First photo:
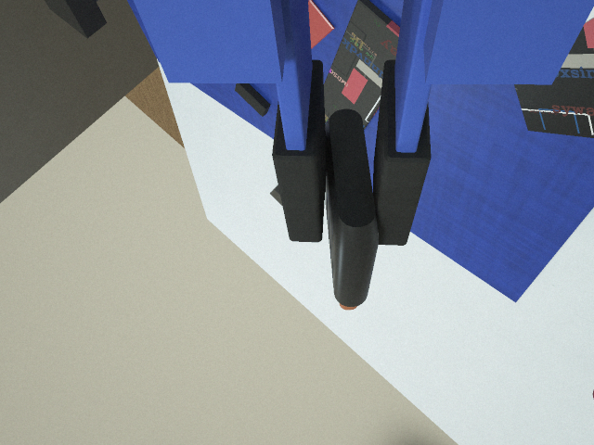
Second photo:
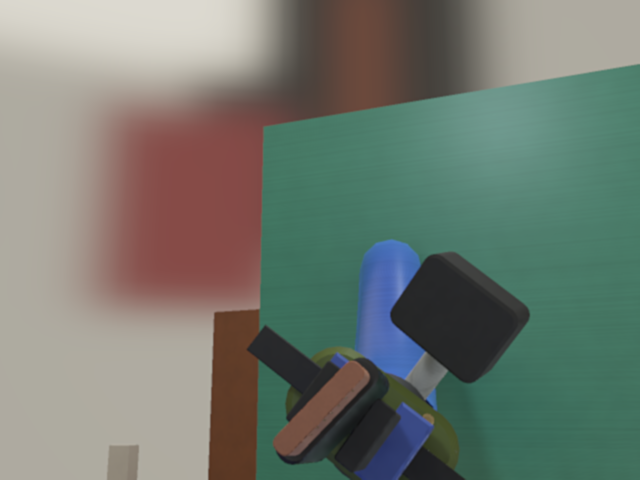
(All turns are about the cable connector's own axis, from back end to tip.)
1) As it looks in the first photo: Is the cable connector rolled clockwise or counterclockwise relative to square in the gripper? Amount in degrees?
counterclockwise, 8°
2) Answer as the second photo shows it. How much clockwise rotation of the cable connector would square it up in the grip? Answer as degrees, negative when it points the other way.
-8
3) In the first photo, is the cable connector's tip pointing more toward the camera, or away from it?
away
